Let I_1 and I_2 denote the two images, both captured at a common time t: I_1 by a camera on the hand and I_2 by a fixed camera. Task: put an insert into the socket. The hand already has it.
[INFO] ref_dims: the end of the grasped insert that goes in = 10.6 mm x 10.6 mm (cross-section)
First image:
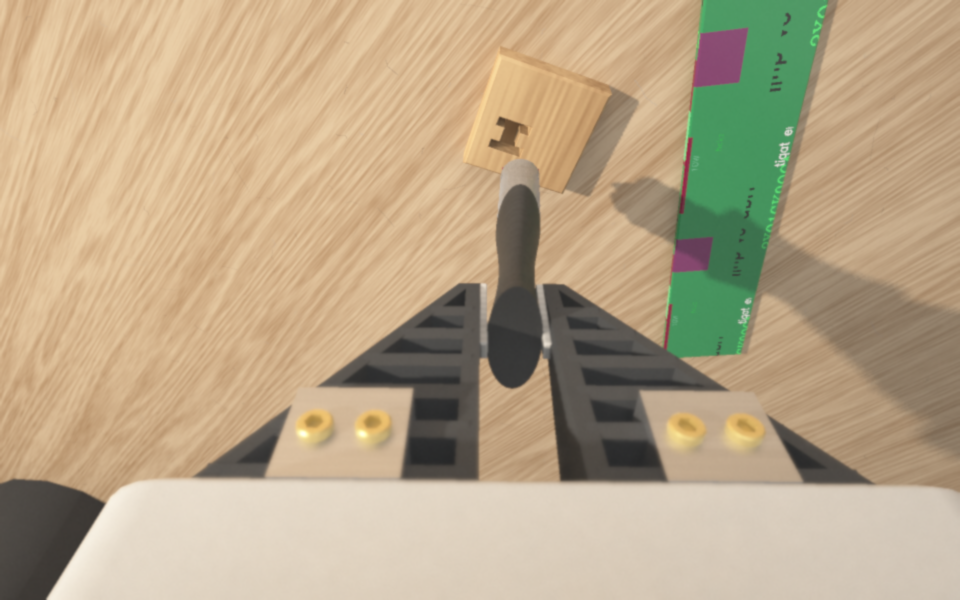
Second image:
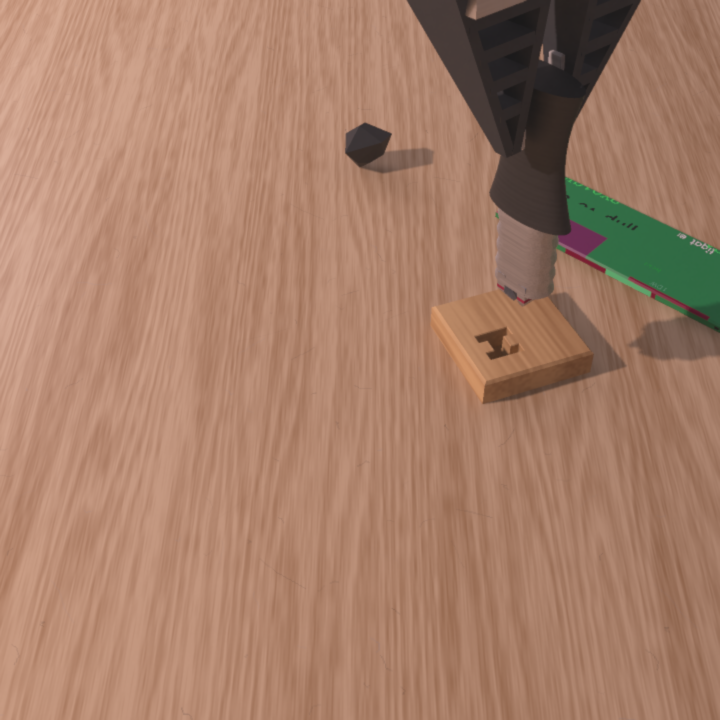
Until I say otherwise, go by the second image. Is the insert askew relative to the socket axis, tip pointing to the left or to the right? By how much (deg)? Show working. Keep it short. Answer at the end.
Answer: Tip at (522, 299)
50 mm back along its center line: (533, 149)
If it were straight, that would be at (543, 150)
The difference has a component of 9.5 px to the left
At about 3.98 px/mm, that's 9.5 / 3.98 = 2.4 mm
Its rear end leans asin(2.4 / 50) = 3° that way, so its tip points to the right
=> right, 3°

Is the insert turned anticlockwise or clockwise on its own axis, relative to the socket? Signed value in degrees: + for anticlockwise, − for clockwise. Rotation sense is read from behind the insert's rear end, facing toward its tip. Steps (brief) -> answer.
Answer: Across its tip, its midline runs from (516, 294) to (529, 303)
Matched to the socket, that would run from (518, 293) to (526, 304)
So it's rolled about 18° anticlockwise
=> 18

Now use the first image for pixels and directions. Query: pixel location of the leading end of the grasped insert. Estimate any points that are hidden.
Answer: (519, 177)

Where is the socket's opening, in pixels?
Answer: (509, 137)

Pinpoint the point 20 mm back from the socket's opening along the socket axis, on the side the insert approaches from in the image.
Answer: (509, 167)

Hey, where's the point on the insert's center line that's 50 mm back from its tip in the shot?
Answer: (516, 278)

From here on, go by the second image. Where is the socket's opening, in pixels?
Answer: (499, 343)

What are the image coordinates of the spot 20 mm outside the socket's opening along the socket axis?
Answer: (505, 291)

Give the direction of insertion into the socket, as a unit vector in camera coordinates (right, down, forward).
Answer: [0.00, 0.71, 0.70]

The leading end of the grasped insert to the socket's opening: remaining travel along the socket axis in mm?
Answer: 18.3 mm

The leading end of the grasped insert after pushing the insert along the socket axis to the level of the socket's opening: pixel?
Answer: (516, 345)

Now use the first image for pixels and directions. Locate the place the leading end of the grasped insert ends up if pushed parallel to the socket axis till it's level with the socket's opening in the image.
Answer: (519, 149)
